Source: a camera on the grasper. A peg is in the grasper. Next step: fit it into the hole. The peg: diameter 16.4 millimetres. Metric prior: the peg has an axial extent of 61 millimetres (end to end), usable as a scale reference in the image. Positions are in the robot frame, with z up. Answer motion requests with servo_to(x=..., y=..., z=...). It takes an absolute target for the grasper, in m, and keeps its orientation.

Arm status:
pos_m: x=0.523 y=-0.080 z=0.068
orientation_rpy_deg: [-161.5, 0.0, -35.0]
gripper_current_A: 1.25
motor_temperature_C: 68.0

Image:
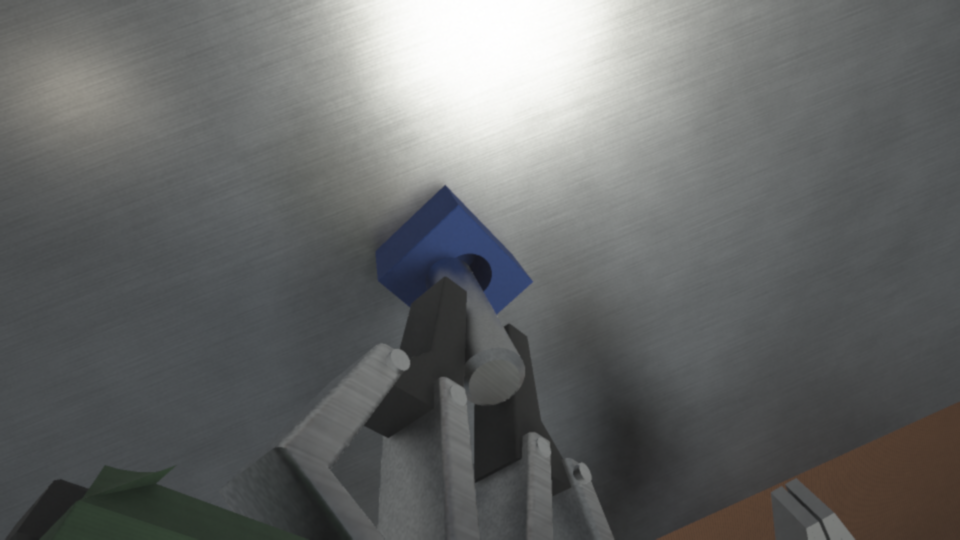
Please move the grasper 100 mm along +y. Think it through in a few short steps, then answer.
Now at x=0.523 y=-0.080 z=0.068
Move by x=0.000 y=0.100 z=0.000
x: 0.523 + 0.000 = 0.523
y: -0.080 + 0.100 = 0.020
z: 0.068 + 0.000 = 0.068
Final answer: servo_to(x=0.523, y=0.020, z=0.068)

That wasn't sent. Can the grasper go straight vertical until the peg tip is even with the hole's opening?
servo_to(x=0.523, y=-0.080, z=0.066)
